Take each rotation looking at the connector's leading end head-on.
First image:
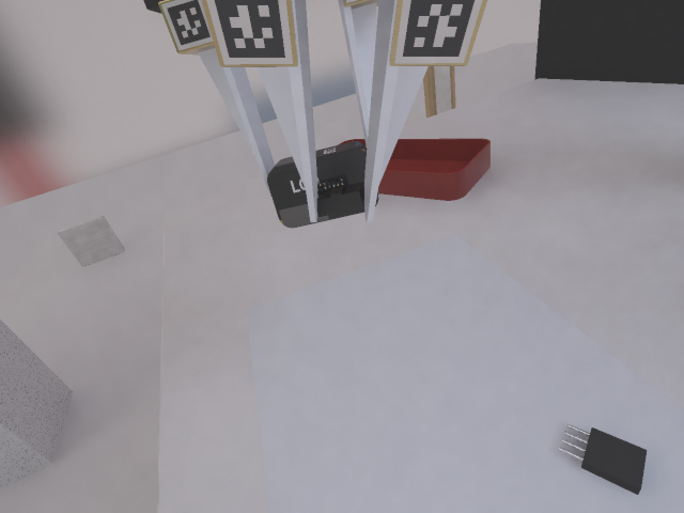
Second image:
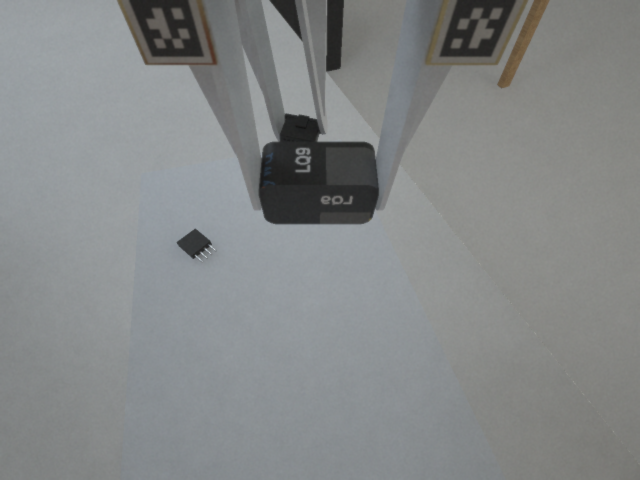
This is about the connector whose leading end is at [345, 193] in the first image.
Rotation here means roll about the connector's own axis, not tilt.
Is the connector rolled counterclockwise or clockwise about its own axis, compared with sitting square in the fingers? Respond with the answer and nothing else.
clockwise
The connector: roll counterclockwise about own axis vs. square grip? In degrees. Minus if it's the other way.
-16
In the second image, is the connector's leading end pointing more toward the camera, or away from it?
toward
